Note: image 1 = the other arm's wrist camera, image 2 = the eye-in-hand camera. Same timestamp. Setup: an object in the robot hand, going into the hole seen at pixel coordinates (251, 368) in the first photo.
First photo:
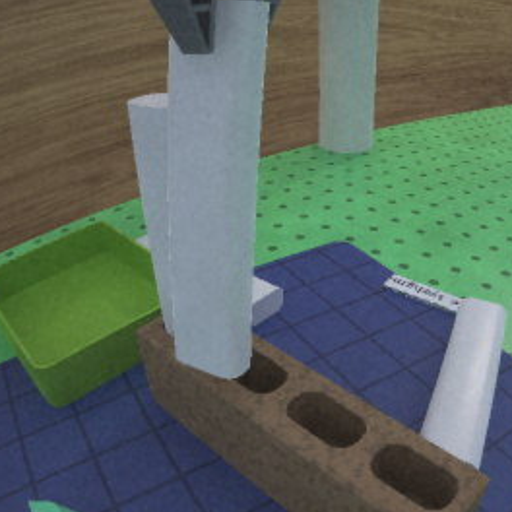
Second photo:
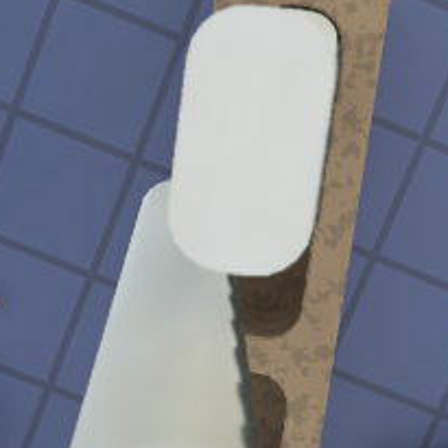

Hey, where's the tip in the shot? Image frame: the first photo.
(212,359)

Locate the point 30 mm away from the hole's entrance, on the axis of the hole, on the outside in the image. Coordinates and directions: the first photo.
(246,312)

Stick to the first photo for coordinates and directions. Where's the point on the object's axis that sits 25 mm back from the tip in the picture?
(211,306)

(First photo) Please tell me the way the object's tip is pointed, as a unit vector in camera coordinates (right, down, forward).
[-0.09, 0.80, 0.59]

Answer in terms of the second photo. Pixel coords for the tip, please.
(188,251)

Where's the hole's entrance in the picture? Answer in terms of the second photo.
(265,267)

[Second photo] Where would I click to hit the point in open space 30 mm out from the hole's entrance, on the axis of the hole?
(255,302)

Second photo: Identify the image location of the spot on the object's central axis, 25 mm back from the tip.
(186,281)

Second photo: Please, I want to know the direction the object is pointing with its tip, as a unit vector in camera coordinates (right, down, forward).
[-0.13, -0.19, 0.97]

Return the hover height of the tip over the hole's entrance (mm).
13.4

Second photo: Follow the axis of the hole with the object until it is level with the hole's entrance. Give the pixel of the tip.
(196,238)

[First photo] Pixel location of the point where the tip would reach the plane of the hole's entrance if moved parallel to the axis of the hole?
(216,382)

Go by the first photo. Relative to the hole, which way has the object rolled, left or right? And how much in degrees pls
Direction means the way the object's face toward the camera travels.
16.6° right

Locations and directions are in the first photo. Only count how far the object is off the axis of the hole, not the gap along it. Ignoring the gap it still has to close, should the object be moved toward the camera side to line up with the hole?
No

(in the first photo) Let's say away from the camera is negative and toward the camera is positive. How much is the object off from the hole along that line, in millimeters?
+6.4 mm

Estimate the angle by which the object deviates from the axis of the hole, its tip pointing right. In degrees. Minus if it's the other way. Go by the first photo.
-5.8

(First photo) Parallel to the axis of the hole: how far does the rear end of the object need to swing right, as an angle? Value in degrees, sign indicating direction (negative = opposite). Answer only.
-5.8

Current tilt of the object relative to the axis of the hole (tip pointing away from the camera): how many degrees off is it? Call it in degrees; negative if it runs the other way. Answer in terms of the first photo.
-4.7

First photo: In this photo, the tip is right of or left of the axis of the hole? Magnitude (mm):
16.1 mm left

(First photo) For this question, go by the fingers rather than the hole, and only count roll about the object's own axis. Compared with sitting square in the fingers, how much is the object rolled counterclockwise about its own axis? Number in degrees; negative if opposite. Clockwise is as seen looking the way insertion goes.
7.9

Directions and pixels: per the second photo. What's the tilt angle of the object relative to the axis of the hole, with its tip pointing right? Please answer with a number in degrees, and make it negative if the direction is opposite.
-7.4
